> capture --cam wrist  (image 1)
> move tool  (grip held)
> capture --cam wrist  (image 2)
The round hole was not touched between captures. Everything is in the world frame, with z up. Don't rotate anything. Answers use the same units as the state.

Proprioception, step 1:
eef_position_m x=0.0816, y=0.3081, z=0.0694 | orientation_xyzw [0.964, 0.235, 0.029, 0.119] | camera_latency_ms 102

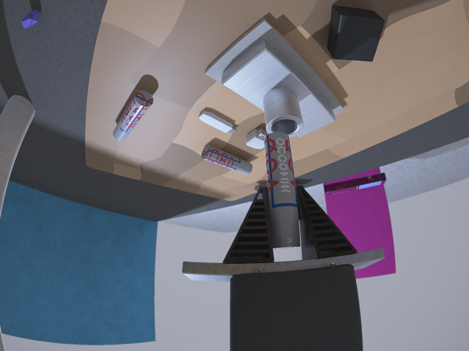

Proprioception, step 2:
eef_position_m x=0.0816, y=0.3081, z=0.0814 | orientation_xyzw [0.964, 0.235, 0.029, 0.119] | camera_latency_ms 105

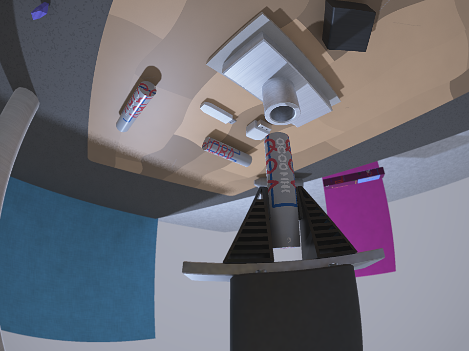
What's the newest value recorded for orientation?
[0.964, 0.235, 0.029, 0.119]

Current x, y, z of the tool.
x=0.0816, y=0.3081, z=0.0814
